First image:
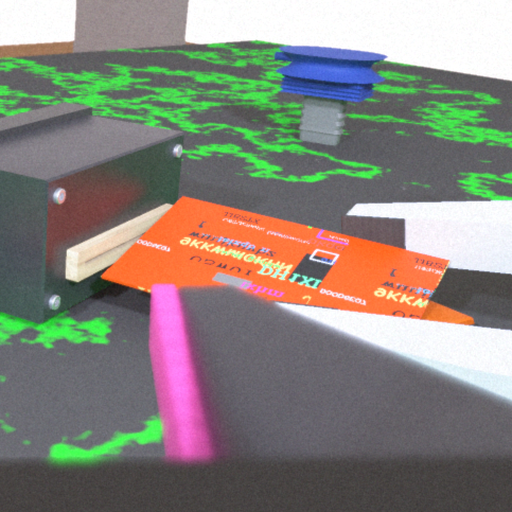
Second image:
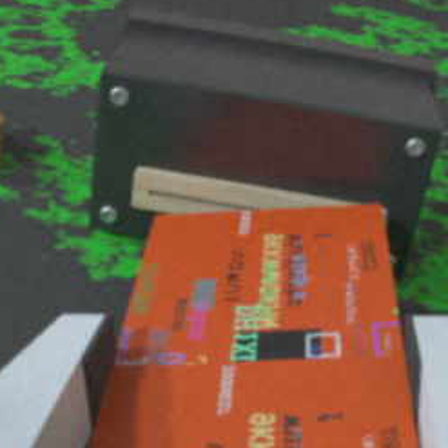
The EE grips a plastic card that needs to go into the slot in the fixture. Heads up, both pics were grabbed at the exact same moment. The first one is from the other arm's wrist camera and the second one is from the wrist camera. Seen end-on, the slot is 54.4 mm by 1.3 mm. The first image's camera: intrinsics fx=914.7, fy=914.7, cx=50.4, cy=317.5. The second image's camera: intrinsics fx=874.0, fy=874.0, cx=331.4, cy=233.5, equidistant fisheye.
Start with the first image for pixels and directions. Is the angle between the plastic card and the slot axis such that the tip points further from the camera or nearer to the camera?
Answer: nearer

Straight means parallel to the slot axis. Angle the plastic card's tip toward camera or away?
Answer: away

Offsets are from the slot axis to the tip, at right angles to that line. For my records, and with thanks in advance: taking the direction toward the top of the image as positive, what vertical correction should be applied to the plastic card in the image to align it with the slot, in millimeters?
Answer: -3 mm

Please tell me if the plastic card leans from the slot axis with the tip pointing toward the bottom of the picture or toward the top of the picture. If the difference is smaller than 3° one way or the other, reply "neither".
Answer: neither

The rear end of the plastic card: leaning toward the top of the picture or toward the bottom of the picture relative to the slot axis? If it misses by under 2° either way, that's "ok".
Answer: ok

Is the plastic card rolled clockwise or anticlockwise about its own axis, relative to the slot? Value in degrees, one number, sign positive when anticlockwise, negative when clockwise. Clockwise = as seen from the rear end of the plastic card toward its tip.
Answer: 13

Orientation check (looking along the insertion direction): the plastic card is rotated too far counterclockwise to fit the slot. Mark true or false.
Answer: True

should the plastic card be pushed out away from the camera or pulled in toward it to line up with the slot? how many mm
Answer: pulled in toward the camera, 1 mm

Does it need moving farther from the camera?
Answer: No.

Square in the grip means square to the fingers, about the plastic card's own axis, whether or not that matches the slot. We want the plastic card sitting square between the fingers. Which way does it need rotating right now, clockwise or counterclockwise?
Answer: It needs rotating clockwise, by 2°.

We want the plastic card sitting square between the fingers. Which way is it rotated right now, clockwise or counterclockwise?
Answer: Right now it's rotated counterclockwise, by 2°.
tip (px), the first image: (144, 234)
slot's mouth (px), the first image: (130, 241)
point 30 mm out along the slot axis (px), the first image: (217, 262)
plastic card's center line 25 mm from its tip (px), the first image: (217, 254)
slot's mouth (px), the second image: (258, 211)
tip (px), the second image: (267, 210)
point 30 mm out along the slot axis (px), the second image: (248, 274)
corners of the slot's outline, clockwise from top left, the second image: (153, 190), (364, 227), (363, 231), (152, 195)
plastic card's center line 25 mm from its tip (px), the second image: (263, 267)
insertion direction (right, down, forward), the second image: [0.00, -0.47, 0.88]
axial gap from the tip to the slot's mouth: 3 mm
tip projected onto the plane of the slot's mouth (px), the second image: (268, 204)
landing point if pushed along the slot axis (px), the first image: (134, 232)
